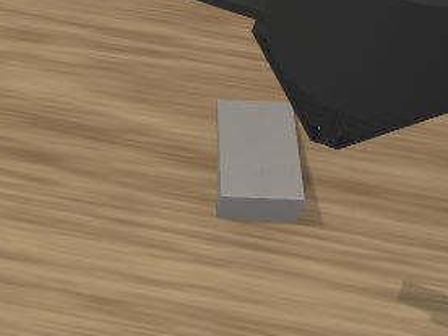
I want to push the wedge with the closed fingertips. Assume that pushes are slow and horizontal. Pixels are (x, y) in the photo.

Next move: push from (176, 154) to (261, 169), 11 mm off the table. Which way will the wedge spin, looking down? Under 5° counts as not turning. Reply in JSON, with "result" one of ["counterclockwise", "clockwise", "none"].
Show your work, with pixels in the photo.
In the photo, it goes mostly right.
The center of mass is at (257, 167).
The push's line passes through the center of mass.
Pushing right, through the center of mass, slides it with almost no turn.
Answer: {"result": "none"}
